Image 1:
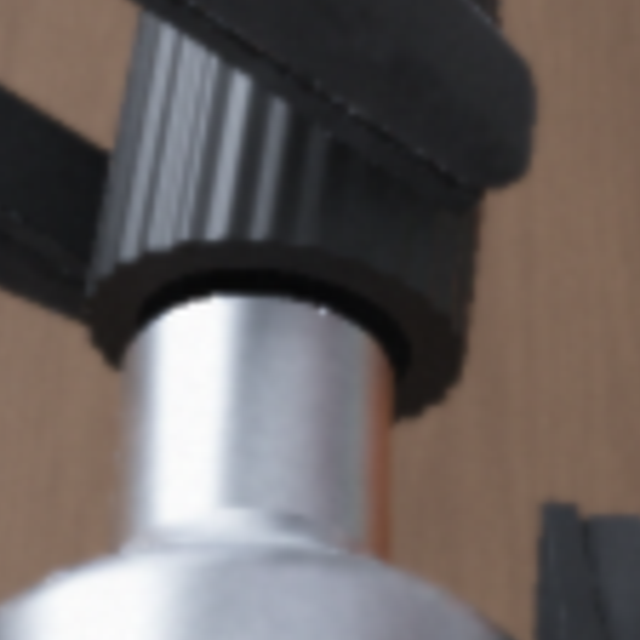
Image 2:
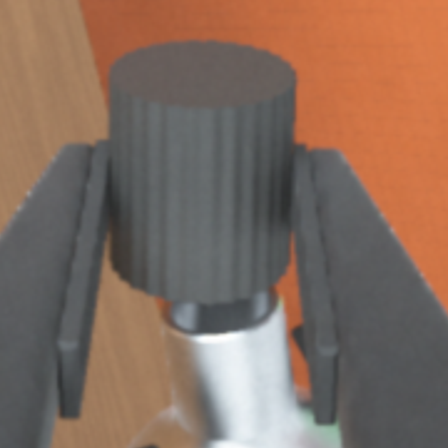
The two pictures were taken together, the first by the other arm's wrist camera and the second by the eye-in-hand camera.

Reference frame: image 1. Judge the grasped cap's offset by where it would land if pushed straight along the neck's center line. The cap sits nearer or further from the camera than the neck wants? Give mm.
Further, 2.7 mm.

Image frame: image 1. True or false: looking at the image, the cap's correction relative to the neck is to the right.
False

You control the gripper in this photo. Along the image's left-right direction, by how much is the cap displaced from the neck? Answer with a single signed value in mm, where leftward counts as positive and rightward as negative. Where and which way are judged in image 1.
-0.7 mm

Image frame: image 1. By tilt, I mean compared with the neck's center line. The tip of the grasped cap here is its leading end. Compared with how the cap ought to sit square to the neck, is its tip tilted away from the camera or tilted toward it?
Away from the camera

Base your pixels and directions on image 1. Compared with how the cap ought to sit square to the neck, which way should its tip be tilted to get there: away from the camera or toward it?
Toward it
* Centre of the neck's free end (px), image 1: (256, 376)
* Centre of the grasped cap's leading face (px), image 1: (273, 341)
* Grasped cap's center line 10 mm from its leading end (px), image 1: (300, 160)
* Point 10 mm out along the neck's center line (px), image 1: (262, 201)
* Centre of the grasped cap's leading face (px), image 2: (199, 256)
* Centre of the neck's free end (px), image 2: (220, 304)
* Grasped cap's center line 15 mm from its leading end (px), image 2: (201, 114)
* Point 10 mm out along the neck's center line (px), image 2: (206, 210)
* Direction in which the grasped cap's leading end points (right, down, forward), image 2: [-0.01, 0.96, 0.27]
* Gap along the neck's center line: 4.0 mm
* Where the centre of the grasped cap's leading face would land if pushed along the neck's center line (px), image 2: (205, 293)
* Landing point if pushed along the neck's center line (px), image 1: (271, 412)

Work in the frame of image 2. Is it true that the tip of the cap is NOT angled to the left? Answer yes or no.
no

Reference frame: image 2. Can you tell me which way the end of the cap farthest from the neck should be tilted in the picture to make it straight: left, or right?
Left
